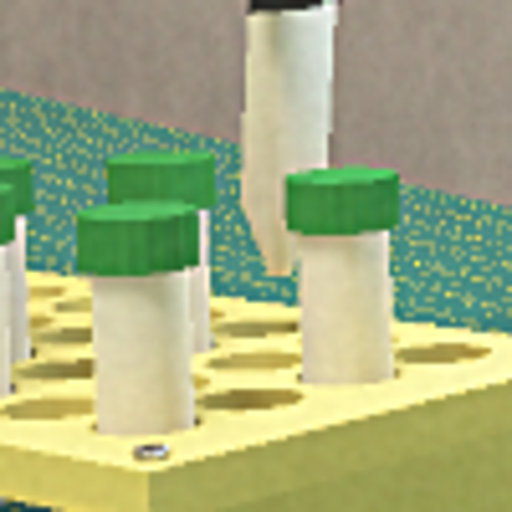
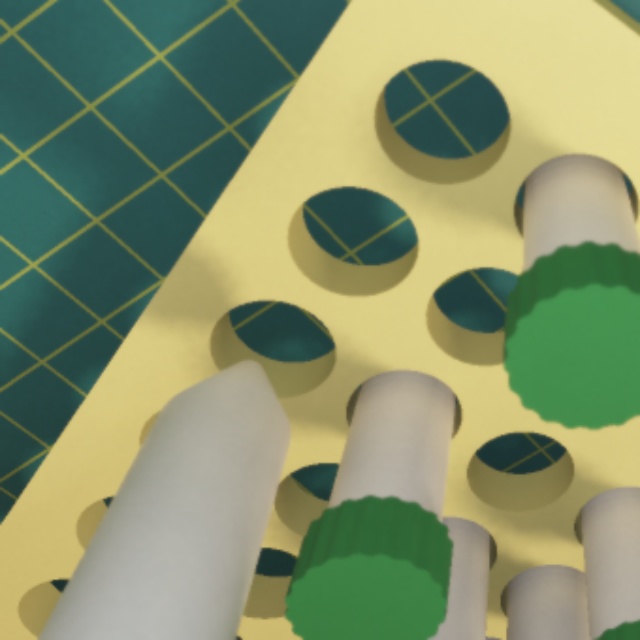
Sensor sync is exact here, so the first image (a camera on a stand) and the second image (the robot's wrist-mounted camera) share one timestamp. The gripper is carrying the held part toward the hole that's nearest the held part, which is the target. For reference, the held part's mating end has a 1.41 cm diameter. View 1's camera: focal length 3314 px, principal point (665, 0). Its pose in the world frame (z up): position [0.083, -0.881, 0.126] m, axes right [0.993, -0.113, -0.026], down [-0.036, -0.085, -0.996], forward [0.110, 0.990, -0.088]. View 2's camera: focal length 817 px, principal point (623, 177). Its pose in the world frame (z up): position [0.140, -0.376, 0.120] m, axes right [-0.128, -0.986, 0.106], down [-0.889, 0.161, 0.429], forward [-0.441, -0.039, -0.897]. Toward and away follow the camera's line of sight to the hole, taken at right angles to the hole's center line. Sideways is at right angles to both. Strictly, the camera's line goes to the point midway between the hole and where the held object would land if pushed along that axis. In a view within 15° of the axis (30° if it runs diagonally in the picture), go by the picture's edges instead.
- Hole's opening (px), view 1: (260, 327)
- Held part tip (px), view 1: (279, 274)
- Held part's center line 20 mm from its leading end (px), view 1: (285, 158)
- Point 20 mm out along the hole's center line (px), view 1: (256, 209)
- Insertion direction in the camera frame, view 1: [0.03, 1.00, 0.09]
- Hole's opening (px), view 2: (273, 350)
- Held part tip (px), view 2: (248, 372)
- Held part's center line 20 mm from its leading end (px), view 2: (205, 480)
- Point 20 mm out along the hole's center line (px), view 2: (225, 458)
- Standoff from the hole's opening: 8.9 mm
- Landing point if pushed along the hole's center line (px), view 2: (269, 329)
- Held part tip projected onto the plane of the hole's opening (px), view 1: (281, 327)

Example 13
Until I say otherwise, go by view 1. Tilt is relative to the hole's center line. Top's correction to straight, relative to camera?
6.2° away from the camera.

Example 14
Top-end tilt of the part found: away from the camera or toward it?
The top end is tilted 6.2° toward the camera.

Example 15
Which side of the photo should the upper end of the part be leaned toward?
The left.

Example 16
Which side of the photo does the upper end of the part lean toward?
The right.
